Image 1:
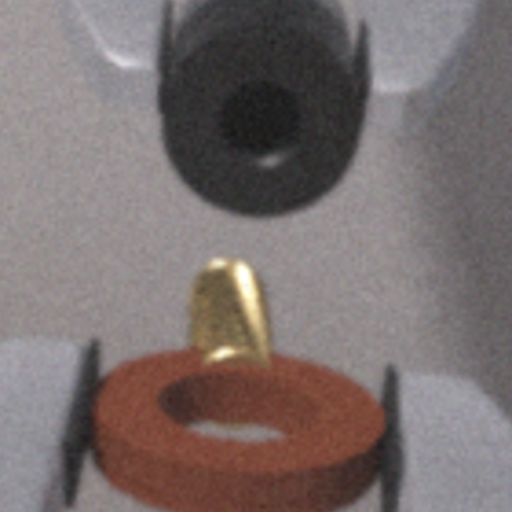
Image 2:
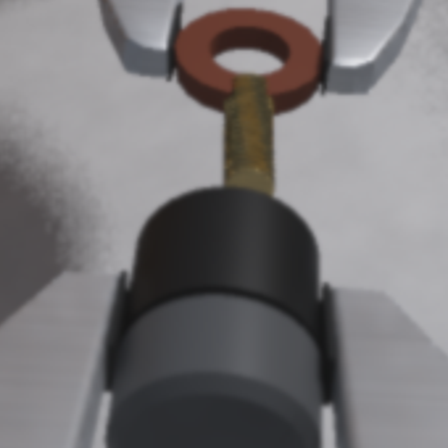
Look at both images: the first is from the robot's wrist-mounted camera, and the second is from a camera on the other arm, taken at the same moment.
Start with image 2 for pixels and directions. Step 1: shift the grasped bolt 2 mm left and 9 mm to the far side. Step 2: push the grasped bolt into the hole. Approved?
Not yet. That move goes the wrong way. Swing the grasped bolt's rear end 2 deg right and 5 deg to the far side, pivoting on its tip. Shift the grasped bolt 2 mm left and 9 mm to the near side. Then guide it straight in.
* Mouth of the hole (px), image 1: (261, 123)
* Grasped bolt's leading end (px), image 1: (228, 295)
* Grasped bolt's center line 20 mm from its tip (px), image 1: (232, 373)
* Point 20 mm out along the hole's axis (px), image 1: (260, 188)
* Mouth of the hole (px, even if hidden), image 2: (227, 260)
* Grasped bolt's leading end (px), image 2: (248, 191)
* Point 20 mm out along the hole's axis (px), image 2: (234, 165)
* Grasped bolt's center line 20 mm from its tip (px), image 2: (248, 106)
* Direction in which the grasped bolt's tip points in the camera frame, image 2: [-0.02, 0.72, -0.69]
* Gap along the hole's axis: 27 mm
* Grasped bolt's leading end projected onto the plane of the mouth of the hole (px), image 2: (241, 315)
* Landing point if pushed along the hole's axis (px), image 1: (233, 198)
